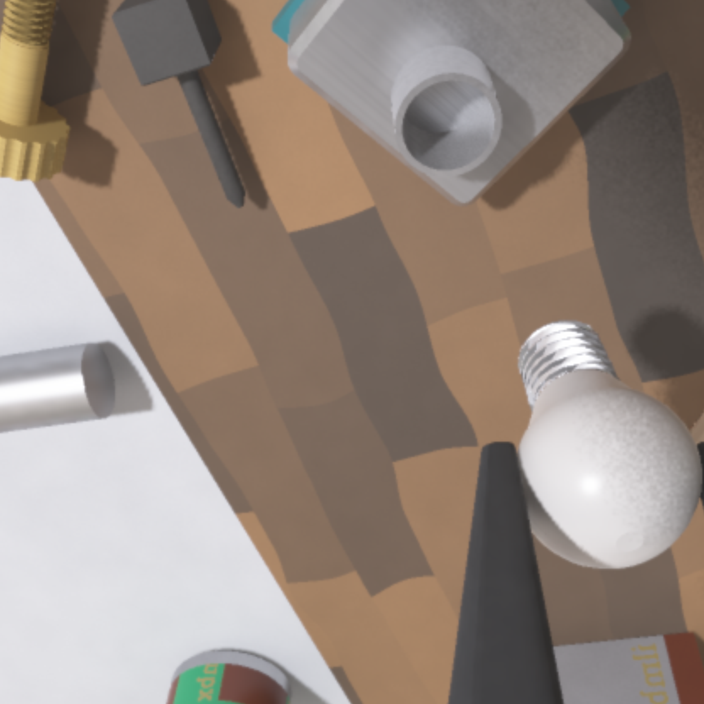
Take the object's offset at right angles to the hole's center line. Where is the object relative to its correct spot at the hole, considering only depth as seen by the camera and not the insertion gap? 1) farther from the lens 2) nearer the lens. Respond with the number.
1
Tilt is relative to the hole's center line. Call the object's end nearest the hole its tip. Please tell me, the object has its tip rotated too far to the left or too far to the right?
Too far to the left.
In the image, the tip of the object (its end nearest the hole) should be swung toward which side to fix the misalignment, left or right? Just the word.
right
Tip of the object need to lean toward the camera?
Yes
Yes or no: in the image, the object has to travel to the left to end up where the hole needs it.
Yes
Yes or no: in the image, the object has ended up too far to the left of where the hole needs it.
No
